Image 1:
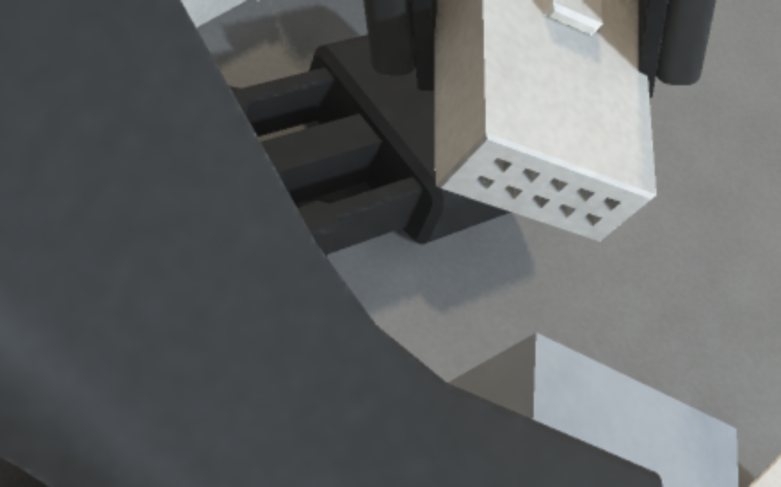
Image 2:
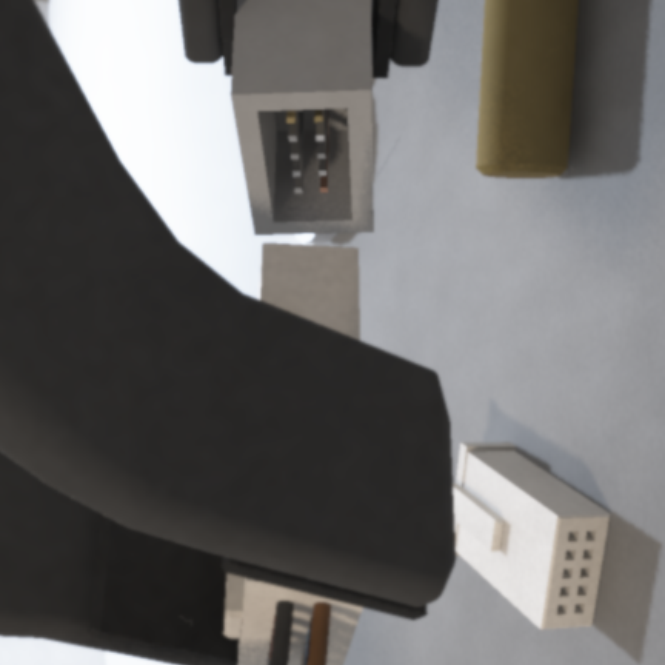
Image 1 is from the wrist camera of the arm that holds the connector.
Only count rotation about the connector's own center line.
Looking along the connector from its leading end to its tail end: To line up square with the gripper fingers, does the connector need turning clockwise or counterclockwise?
counterclockwise
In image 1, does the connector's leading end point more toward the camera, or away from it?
toward
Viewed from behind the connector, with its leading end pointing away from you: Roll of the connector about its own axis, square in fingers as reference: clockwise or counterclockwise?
counterclockwise
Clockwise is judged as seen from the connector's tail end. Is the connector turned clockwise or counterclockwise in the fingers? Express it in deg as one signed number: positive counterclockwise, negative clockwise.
+32
